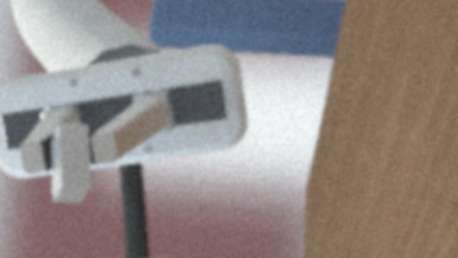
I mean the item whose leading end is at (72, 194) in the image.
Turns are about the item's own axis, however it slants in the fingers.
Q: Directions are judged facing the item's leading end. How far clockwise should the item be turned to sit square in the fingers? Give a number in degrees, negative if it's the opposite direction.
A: -24
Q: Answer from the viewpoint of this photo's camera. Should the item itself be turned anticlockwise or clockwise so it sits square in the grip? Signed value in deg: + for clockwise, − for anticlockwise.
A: -24
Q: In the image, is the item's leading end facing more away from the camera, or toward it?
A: toward
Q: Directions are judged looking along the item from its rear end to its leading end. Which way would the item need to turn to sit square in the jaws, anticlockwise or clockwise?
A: clockwise
